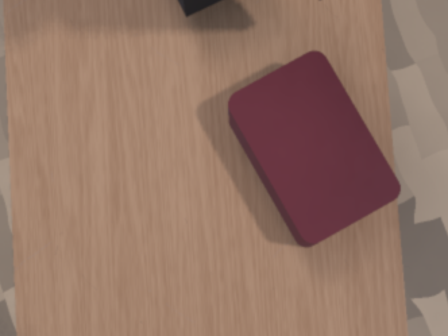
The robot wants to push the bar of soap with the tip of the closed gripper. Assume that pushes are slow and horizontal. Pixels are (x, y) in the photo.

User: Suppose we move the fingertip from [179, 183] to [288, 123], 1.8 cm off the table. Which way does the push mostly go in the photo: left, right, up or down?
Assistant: right

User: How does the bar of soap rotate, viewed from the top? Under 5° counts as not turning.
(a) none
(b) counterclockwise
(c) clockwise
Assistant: c
